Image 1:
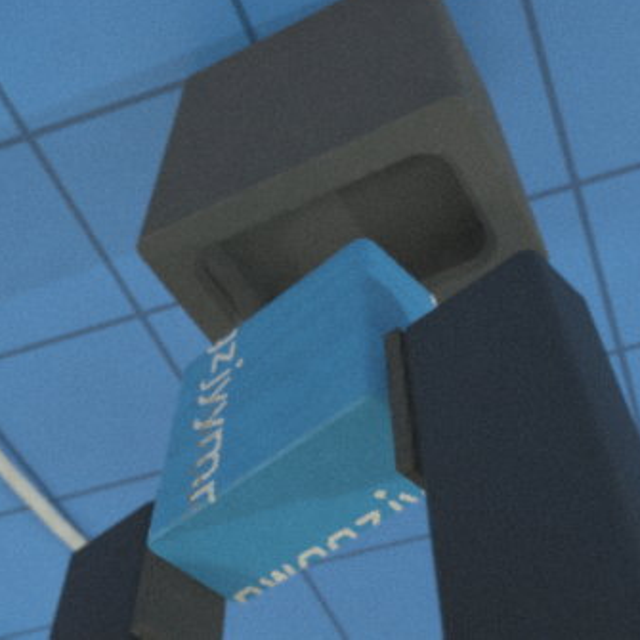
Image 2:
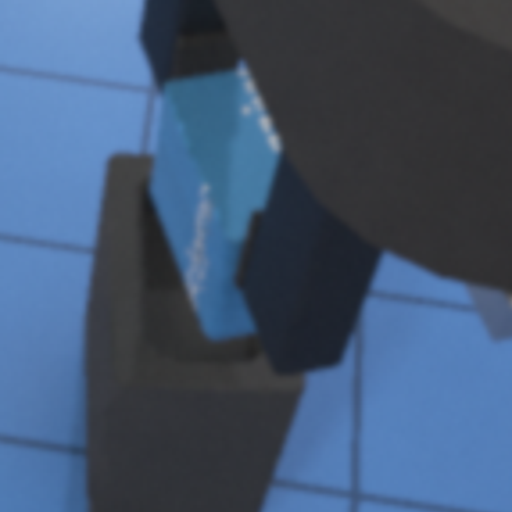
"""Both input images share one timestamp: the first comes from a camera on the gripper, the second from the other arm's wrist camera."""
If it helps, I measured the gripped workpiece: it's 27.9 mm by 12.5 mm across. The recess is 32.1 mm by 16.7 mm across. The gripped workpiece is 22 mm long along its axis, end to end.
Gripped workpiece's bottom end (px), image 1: (306, 337)
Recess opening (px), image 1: (344, 257)
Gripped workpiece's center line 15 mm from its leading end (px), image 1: (302, 447)
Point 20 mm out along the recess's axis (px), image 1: (350, 386)
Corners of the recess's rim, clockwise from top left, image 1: (190, 259), (439, 147), (498, 254), (262, 351)
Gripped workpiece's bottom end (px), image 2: (219, 253)
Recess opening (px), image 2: (201, 264)
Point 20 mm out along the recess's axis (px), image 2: (222, 176)
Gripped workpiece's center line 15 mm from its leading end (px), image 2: (232, 184)
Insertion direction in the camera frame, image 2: [-0.04, 0.62, 0.78]
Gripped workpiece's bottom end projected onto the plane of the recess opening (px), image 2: (209, 294)
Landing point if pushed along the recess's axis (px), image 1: (307, 278)

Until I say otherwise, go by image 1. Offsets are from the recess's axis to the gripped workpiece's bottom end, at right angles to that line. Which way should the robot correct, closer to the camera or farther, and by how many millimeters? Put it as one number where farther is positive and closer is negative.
-3 mm

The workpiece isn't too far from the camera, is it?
Yes, it is.

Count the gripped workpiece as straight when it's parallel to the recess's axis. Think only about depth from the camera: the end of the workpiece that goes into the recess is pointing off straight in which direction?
Away from the camera

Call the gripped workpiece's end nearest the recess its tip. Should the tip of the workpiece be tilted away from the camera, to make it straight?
No

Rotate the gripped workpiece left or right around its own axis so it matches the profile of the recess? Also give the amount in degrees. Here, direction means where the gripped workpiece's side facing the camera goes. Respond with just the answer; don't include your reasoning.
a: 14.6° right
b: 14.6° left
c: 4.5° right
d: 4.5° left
a

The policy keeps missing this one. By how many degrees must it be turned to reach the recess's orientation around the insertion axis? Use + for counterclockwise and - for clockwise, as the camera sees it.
-14.6°

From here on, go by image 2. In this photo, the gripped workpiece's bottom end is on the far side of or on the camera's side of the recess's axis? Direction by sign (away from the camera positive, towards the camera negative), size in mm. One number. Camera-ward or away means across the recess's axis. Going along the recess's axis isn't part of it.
-5

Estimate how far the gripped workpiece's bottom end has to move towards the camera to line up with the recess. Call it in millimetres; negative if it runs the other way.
-5
